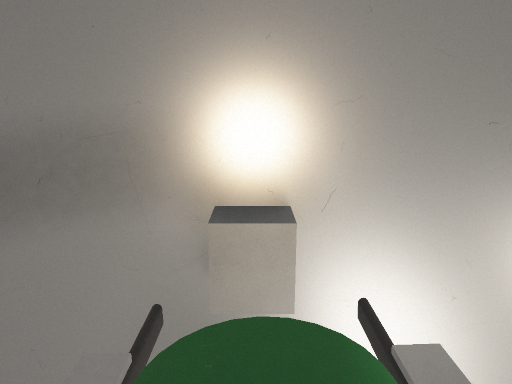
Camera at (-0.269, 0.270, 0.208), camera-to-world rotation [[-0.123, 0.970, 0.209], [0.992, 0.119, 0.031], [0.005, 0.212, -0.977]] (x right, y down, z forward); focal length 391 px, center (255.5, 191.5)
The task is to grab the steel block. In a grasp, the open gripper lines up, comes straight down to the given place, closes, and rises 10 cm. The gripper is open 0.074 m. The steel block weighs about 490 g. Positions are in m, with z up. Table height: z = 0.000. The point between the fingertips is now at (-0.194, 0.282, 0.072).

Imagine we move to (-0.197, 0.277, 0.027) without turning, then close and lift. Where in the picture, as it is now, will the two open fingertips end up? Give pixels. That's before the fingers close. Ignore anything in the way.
(174, 259) and (325, 255)

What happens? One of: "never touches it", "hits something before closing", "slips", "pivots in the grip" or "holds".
holds
